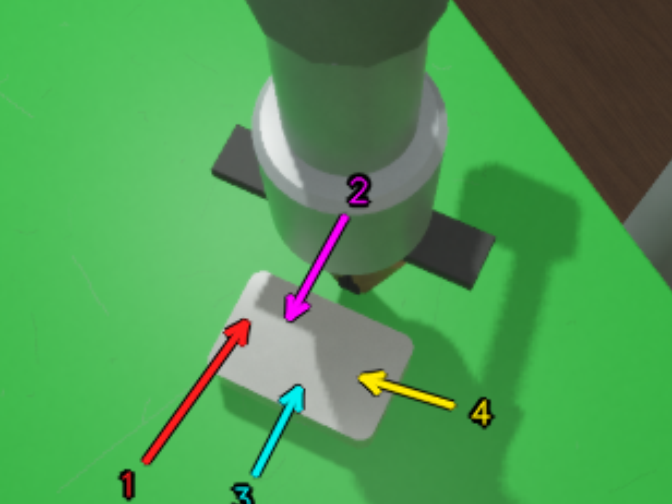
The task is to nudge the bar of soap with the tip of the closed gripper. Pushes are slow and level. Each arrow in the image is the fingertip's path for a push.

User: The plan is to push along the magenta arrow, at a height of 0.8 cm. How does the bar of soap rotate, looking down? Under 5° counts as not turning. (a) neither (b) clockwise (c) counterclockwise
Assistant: c
